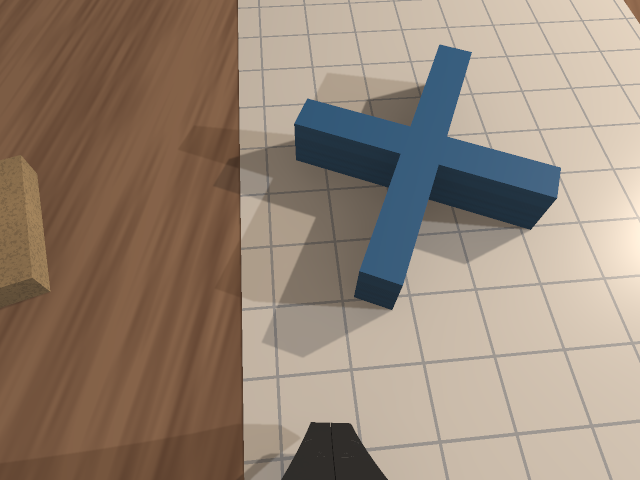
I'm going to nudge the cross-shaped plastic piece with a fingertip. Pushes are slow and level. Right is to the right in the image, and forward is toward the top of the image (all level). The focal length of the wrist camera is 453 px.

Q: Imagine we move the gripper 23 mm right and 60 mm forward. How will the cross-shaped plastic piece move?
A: It slides along with almost no turn.

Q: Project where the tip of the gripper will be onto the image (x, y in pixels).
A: (391, 249)

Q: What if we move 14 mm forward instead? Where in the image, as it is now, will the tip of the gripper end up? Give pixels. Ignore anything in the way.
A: (330, 381)

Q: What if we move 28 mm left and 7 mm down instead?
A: (237, 431)
